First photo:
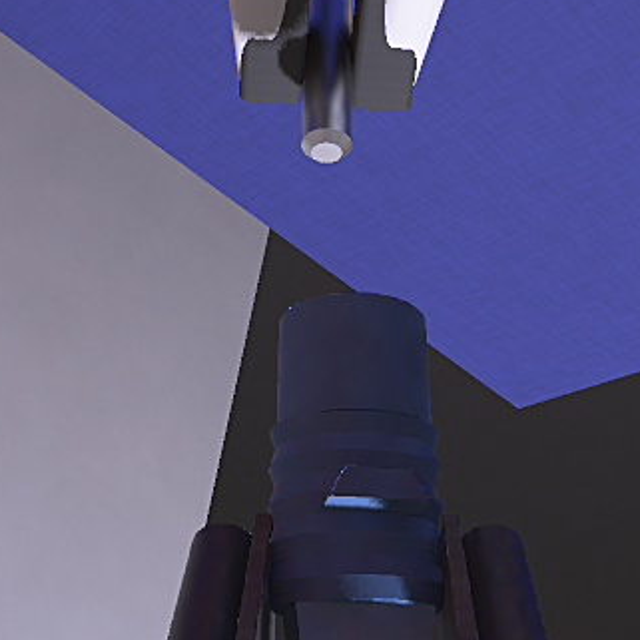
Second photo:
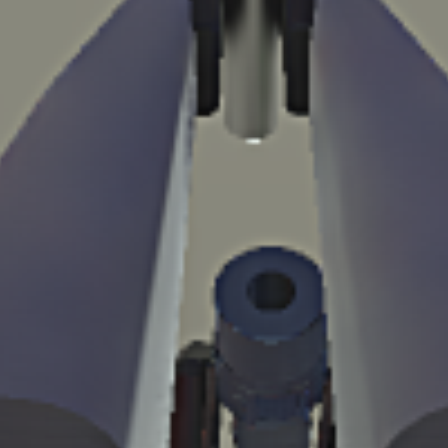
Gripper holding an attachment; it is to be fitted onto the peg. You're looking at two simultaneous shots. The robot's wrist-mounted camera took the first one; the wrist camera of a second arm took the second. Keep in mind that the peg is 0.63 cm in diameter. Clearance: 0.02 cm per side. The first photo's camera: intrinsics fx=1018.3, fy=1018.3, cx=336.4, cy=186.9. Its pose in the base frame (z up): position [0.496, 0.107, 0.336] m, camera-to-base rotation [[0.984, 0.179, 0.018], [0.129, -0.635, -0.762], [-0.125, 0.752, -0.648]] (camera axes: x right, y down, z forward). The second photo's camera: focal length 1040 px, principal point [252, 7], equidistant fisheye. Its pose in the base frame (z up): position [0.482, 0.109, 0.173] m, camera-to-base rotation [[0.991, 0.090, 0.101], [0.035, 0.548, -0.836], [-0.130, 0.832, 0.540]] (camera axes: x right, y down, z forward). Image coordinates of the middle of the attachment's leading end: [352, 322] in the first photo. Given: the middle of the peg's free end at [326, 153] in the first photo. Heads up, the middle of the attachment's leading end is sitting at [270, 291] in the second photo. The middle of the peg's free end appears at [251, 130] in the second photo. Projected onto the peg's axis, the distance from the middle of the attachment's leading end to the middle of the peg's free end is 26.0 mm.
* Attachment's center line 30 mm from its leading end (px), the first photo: [357, 629]
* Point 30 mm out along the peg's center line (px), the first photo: [323, 368]
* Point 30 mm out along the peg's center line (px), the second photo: [250, 293]
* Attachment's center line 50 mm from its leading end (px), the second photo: [271, 445]
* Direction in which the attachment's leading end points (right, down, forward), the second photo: [-0.02, -0.75, -0.66]
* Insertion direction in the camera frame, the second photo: [0.01, -0.83, -0.56]
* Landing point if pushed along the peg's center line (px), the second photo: [275, 146]
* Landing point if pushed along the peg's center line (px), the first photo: [351, 138]
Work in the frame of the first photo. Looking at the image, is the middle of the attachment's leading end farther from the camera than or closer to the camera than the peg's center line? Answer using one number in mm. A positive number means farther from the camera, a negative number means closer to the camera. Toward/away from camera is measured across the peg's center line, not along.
-2.7
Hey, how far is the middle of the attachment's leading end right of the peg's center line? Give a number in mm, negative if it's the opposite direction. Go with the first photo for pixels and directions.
3.0
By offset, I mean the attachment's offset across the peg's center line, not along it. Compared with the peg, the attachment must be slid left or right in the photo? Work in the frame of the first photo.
Left
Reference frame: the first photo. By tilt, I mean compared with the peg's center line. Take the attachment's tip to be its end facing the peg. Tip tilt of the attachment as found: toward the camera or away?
As found, the tip is tilted 7° toward the camera.
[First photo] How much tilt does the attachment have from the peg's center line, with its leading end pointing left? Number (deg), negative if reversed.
1
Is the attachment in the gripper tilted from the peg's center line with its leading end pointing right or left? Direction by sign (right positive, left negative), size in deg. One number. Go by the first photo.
-1
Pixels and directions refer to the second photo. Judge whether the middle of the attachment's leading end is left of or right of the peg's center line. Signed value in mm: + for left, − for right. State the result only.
-2.8
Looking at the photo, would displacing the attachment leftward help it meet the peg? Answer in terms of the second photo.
Yes
